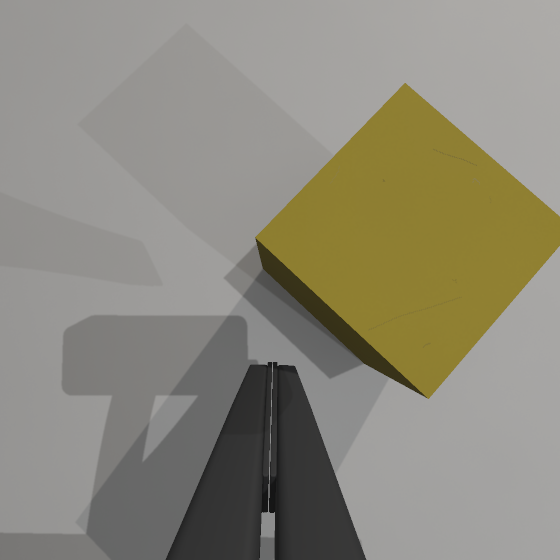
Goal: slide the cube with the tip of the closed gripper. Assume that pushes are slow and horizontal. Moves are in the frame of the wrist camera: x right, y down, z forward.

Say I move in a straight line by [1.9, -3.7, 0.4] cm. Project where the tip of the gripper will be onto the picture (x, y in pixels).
[336, 250]

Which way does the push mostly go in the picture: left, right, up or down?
up

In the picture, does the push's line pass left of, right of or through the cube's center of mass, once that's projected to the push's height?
Left of it

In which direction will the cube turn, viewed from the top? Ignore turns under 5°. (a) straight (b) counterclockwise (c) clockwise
c

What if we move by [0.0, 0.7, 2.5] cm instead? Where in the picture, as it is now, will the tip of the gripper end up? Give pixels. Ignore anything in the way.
[273, 376]

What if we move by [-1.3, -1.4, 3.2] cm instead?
[240, 317]

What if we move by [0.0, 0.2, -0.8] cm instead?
[271, 396]

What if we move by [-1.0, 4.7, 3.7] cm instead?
[249, 469]

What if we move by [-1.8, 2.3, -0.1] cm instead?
[207, 459]

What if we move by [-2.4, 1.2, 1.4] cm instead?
[202, 402]
